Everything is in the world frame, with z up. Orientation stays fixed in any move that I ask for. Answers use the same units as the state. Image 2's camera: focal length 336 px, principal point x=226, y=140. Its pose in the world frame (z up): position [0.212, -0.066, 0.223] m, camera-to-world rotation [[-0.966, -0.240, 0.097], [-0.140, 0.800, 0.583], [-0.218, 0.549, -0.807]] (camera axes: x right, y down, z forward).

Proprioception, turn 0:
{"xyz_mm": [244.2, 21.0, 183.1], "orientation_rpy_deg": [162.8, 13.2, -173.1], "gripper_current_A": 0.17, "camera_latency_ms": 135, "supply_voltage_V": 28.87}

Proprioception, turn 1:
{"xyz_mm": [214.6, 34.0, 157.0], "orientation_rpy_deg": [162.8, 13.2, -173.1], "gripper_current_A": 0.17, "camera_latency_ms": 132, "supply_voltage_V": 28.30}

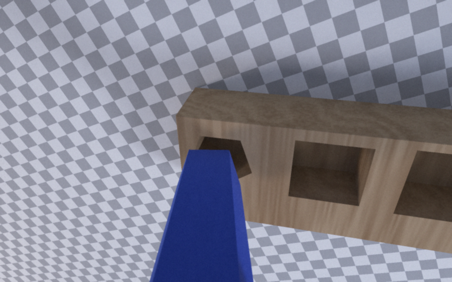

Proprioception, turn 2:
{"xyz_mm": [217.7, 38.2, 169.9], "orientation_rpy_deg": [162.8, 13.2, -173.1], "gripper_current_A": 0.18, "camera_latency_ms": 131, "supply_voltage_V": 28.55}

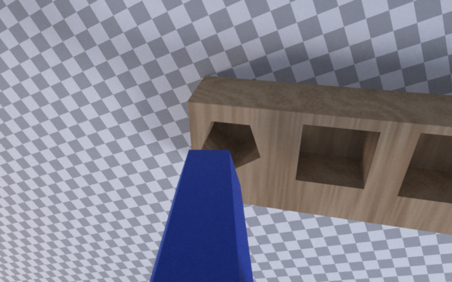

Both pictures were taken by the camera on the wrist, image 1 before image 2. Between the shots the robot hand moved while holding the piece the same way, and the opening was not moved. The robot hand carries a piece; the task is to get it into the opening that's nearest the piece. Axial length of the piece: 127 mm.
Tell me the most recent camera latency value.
131 ms
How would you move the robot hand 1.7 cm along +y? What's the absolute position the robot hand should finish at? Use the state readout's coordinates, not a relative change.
[217.7, 55.2, 169.9]
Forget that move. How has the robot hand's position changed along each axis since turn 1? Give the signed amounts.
[3.1, 4.2, 12.9]
